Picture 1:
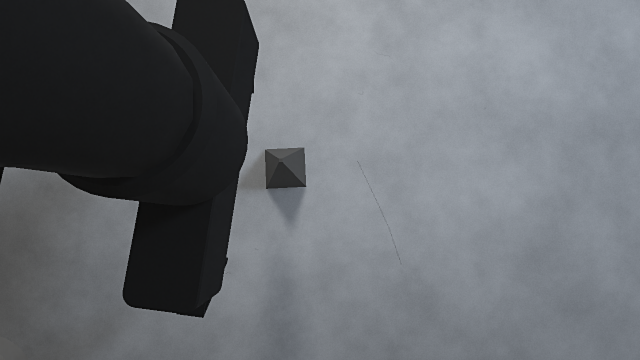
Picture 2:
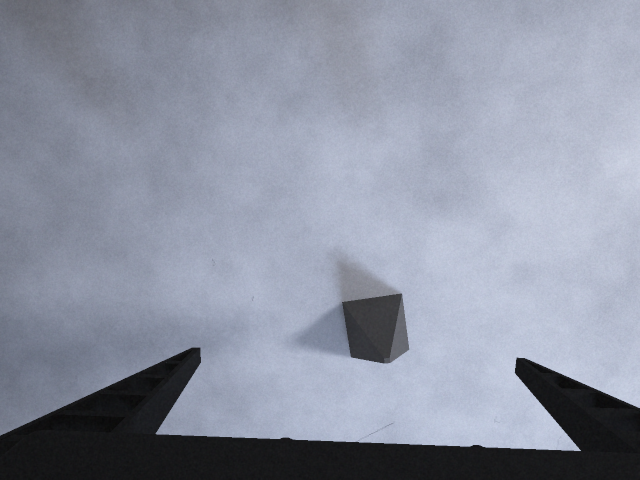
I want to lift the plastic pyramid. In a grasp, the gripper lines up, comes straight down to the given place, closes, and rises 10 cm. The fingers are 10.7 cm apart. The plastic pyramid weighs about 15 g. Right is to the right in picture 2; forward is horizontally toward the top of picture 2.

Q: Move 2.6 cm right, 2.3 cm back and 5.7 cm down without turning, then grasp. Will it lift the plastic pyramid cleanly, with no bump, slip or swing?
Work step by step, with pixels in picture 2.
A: Open fingertips: [293, 343] and [503, 349]
Their height above the table: 2.3 cm
Way in: clear.
The fingers overlap it by 1.7 cm from their tips.
Width at the pads: 1.6 cm
Once gripped, the pads press on it about 25° from head-on.
Weight: about 15 g
Center of mass: [378, 333], 0.1 cm horizontally from the middle of where it's gripped
The pads can hold that.
Answer: Yes

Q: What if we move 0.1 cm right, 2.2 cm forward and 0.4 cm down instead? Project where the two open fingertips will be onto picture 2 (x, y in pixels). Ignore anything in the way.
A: [205, 291] and [518, 299]

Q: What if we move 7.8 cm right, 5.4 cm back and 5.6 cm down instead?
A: [394, 402] and [603, 409]
